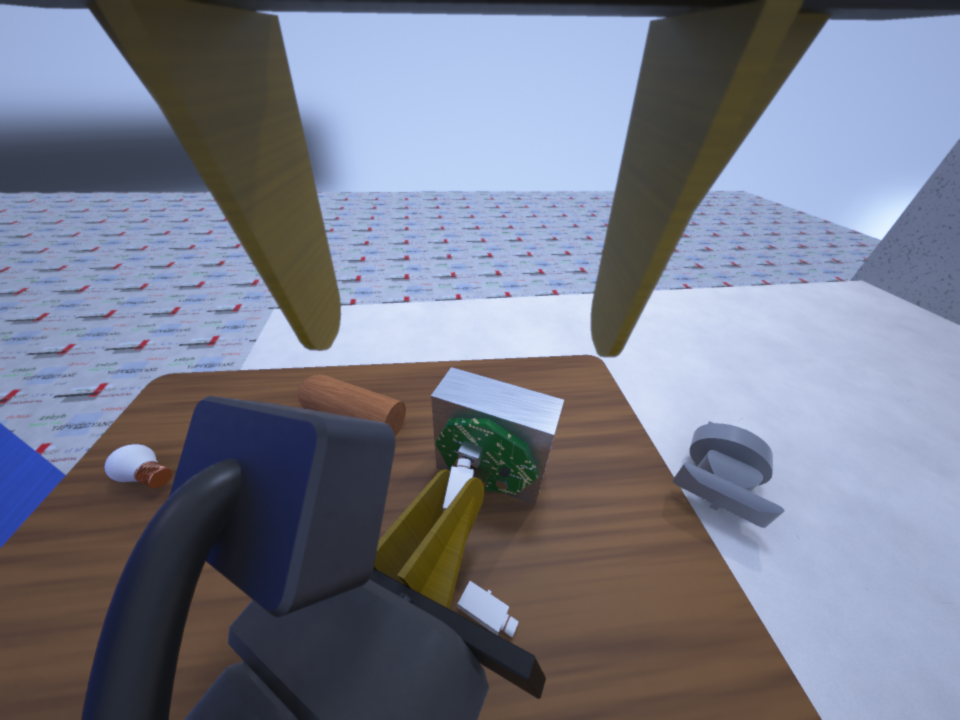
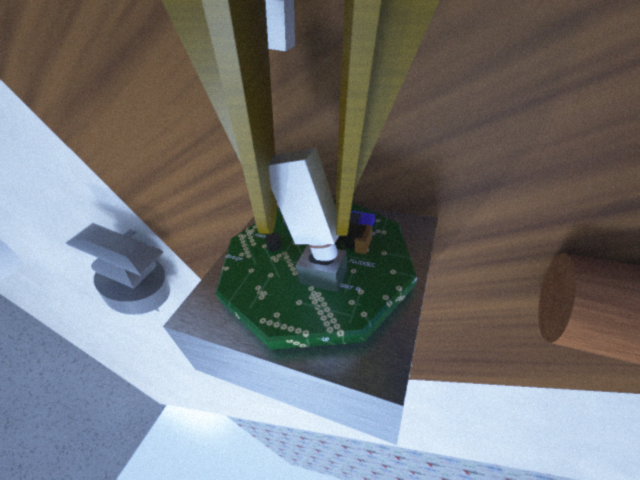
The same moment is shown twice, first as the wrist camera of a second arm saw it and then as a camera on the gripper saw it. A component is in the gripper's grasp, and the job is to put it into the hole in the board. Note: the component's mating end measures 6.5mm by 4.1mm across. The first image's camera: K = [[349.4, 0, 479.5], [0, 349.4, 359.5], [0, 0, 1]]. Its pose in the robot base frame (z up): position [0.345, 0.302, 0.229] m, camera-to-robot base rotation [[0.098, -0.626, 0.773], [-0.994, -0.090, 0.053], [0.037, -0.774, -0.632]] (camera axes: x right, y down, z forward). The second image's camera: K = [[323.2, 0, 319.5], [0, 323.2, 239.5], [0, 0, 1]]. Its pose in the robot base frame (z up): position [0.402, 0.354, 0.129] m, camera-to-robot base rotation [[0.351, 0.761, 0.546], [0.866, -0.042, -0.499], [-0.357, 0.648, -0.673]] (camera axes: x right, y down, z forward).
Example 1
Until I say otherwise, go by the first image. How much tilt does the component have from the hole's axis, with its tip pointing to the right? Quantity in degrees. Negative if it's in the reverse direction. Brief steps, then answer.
Tip at (464, 460)
10 mm back along its center line: (461, 478)
If it were straight, that would be at (456, 476)
The difference has a component of 5.0 px to the right
At about 2.04 px/mm, that's 5.0 / 2.04 = 2.5 mm
Its tail end leans asin(2.5 / 10) = 14° that way, so its tip points to the left
Final answer: -14
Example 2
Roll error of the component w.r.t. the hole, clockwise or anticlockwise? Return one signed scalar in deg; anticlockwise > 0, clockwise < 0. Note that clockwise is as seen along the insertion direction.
-2
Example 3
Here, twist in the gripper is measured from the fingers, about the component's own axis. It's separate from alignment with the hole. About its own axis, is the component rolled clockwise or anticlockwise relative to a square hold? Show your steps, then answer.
Across its tip, its midline runs from (458, 459) to (470, 461)
Square in the fingers, that would run from (458, 461) to (470, 460)
So it's rolled about 23° clockwise
Final answer: Clockwise
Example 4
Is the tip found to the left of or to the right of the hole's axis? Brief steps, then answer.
Tip at (464, 460), hole at (468, 459)
Gap along the axis ≈ 1.2 mm
Pushed straight in, it lands at (465, 458)
Its miss has a component of 2.6 px to the left
Scale that way ≈ 1.95 px/mm
Offset = 2.6 / 1.95 = 1.3 mm
Final answer: Left
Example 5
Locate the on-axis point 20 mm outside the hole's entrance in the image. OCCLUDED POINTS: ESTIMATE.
(451, 492)
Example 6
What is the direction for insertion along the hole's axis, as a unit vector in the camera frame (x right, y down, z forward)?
[0.37, -0.58, 0.73]
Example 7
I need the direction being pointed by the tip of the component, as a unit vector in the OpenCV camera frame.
[0.13, -0.66, 0.74]
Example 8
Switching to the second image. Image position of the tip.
(326, 255)
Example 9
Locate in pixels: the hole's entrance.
(321, 258)
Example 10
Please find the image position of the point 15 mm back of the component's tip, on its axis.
(306, 205)
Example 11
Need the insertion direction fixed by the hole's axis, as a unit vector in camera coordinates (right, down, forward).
[0.10, 0.74, 0.66]
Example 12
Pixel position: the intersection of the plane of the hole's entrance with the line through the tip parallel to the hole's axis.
(326, 258)
